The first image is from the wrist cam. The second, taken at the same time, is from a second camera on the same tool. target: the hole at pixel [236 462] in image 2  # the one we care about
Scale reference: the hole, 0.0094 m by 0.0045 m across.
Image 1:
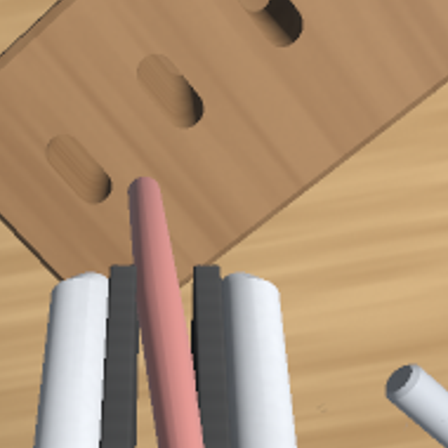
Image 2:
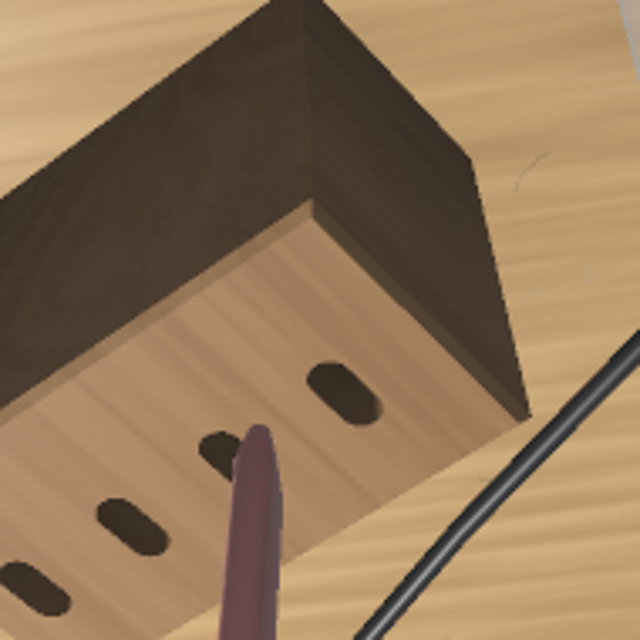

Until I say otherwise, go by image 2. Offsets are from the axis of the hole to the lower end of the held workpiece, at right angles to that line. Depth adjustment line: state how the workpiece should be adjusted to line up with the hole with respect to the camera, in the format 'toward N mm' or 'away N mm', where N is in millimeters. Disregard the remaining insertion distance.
away 11 mm

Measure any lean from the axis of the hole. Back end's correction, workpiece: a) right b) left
a

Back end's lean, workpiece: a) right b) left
b

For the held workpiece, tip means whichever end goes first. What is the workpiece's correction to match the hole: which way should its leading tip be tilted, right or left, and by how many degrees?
Left, 3 degrees

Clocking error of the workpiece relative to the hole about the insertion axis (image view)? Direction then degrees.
CW 30 deg

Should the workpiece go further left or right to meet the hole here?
left

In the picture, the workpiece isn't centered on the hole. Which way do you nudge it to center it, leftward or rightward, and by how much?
Leftward, 2 mm

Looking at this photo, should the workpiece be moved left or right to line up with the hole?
It should be moved left.

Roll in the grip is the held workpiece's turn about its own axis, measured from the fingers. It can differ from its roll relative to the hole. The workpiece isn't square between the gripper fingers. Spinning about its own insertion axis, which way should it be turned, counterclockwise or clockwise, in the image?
clockwise

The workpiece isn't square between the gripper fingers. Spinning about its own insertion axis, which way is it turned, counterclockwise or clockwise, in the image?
counterclockwise
